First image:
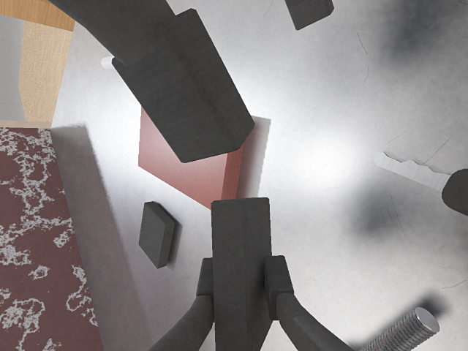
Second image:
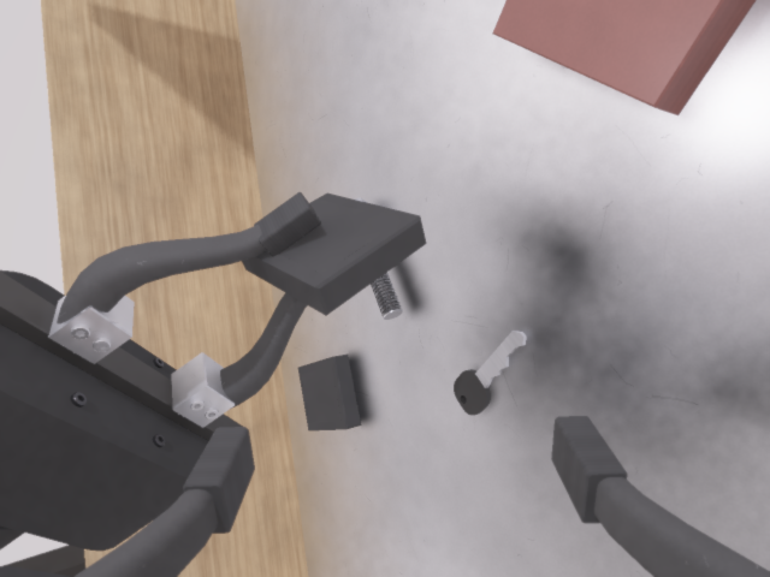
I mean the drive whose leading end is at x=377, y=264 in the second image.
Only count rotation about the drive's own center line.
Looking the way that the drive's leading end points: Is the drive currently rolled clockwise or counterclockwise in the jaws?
Counterclockwise
